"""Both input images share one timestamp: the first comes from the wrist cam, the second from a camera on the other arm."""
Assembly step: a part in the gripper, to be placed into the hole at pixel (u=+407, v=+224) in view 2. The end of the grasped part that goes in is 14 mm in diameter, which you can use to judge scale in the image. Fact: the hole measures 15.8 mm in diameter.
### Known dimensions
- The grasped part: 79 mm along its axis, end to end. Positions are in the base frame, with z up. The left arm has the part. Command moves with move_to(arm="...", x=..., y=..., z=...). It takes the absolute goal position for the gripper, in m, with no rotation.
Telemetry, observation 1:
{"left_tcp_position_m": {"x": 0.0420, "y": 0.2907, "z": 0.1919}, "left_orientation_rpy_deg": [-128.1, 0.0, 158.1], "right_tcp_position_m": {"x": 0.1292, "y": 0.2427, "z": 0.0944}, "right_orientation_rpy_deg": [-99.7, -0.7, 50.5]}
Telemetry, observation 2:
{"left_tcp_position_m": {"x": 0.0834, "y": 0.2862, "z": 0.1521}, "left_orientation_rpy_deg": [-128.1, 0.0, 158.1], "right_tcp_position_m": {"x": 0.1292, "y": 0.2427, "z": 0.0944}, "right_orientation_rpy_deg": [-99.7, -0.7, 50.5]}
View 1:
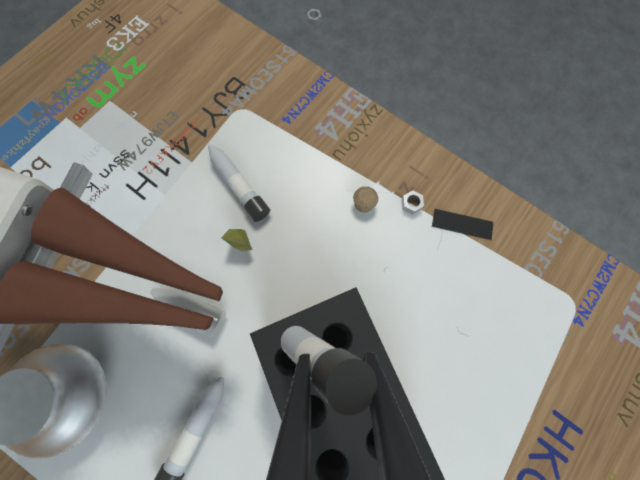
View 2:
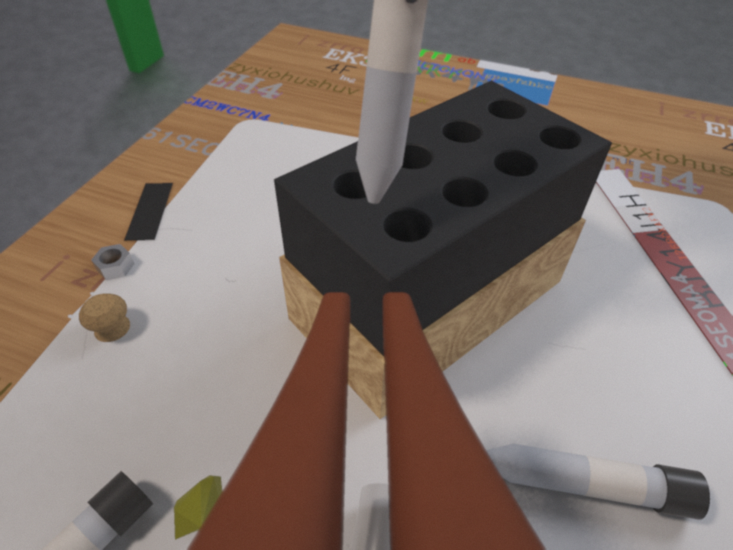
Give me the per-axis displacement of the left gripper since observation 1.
{"x": 0.0414, "y": -0.0045, "z": -0.0398}
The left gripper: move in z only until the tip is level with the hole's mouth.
move_to(arm="left", x=0.0834, y=0.2862, z=0.1399)
